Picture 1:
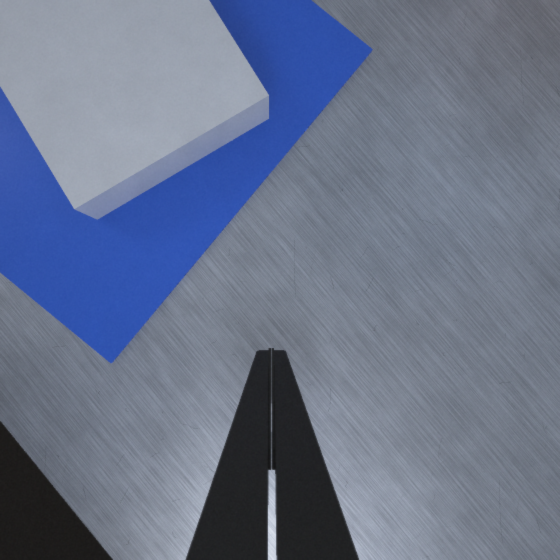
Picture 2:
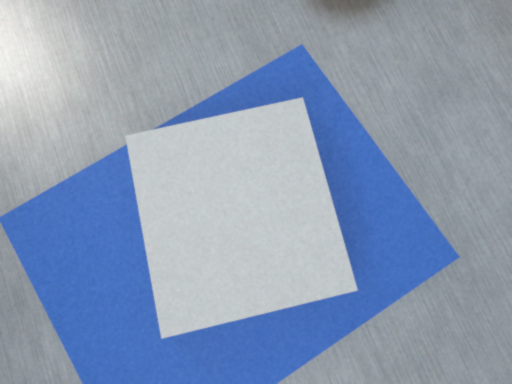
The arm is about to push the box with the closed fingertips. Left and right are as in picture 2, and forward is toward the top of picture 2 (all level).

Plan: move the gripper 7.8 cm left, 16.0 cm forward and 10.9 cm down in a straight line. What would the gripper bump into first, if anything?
Nothing
